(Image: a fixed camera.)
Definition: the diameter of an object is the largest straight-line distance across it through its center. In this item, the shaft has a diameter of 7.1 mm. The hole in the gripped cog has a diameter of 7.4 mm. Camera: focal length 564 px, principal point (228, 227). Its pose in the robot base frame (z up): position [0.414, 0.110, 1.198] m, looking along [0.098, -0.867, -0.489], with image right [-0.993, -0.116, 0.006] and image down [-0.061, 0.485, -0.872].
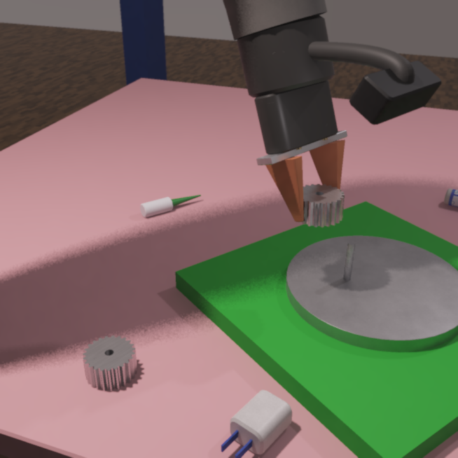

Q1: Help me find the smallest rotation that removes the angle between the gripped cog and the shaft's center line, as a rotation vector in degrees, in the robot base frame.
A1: [-2, -2, 0]
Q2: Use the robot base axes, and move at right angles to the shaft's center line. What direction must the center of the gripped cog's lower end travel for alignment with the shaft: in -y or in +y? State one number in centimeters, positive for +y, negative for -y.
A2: -0.88
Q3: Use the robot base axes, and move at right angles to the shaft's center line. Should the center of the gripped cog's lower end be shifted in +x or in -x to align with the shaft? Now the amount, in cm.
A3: 3.34 cm -x
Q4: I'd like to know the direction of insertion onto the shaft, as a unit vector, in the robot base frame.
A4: [0.00, 0.00, -1.00]
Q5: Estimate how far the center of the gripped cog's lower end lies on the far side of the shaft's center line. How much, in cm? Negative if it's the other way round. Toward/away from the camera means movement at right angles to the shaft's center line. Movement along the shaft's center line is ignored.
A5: -1.21
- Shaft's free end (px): (351, 243)
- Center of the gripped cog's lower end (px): (318, 216)
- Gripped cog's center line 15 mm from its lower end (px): (319, 200)
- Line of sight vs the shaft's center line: 60°
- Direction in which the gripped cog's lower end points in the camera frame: [0.02, 0.89, 0.46]
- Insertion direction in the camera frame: [-0.01, 0.87, 0.49]
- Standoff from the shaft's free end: 3.06 cm
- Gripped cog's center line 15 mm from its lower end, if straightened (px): (319, 201)
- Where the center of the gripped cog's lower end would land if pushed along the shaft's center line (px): (315, 245)
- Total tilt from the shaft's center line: 2°
